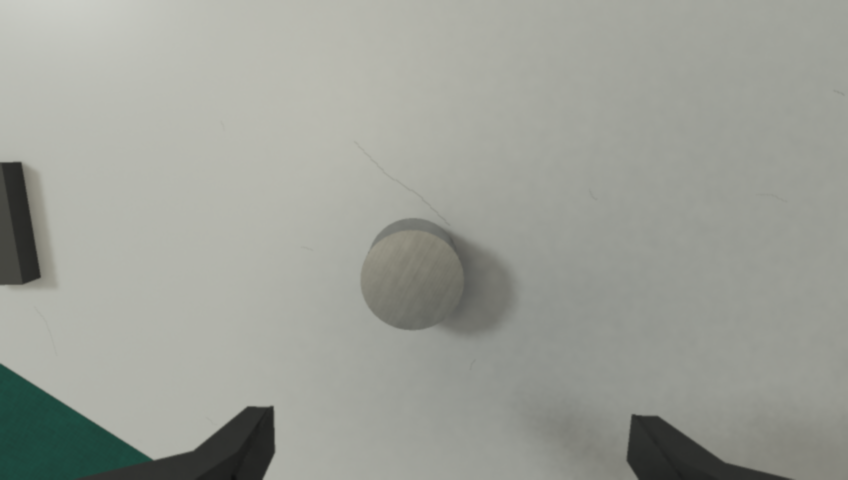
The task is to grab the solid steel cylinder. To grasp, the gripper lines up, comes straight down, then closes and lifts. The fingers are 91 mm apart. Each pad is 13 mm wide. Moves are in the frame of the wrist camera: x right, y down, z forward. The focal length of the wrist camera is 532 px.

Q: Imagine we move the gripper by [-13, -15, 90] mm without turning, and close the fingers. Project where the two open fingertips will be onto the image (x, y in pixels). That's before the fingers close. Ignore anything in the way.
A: [303, 319] and [516, 324]

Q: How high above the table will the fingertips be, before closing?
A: 18 mm

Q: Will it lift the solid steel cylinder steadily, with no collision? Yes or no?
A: No

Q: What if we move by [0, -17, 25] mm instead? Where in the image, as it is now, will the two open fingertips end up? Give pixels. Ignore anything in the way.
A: [298, 342] and [596, 349]

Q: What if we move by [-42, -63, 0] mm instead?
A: [109, 183] and [464, 192]
